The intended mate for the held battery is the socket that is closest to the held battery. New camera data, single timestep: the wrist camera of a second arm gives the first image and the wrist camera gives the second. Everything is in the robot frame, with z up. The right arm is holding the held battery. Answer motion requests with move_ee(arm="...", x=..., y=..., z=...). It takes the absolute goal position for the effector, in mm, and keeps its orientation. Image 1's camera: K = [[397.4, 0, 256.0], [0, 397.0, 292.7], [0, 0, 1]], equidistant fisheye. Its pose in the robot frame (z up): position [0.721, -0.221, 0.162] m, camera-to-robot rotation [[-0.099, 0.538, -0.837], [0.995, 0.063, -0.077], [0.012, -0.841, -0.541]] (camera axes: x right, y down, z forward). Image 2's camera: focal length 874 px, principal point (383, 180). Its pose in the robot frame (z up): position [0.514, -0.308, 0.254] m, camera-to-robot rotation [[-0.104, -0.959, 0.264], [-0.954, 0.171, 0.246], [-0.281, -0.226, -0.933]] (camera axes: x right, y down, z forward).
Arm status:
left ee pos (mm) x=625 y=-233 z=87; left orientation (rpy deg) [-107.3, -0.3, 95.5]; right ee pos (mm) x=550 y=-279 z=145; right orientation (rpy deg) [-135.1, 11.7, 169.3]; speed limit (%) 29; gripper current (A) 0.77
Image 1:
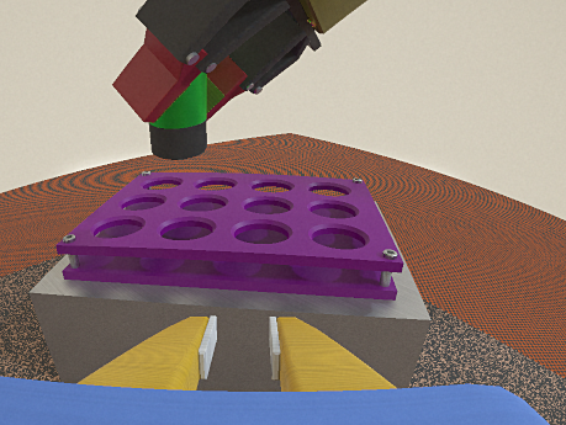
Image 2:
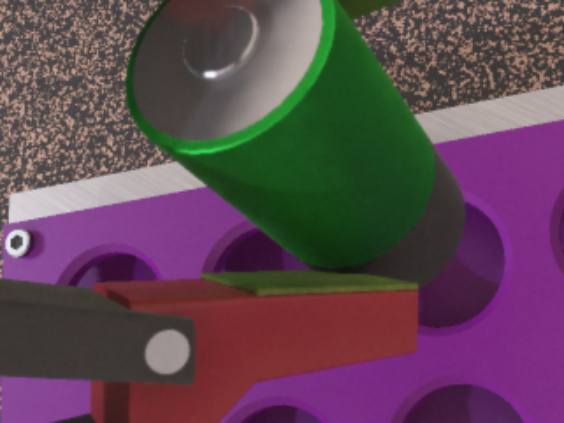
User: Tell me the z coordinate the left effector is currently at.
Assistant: 87

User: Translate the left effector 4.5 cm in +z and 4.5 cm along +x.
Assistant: move_ee(arm="left", x=670, y=-233, z=132)
